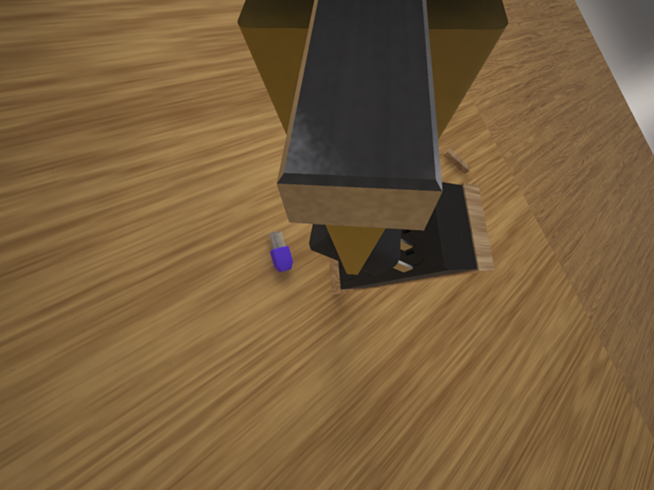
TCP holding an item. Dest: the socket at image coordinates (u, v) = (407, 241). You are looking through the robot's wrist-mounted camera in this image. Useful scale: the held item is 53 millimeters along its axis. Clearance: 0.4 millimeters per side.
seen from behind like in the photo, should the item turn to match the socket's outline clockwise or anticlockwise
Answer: clockwise
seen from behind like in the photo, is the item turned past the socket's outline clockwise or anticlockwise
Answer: anticlockwise
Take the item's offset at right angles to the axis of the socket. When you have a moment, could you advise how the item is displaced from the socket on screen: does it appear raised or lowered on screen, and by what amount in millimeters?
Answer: Lowered, 9 mm
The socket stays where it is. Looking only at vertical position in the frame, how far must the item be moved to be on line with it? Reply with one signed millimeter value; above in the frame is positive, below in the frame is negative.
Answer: +9 mm
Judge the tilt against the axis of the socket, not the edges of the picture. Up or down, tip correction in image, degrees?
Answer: Up 20°
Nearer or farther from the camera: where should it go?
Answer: farther
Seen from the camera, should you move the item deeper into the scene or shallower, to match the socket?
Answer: Deeper
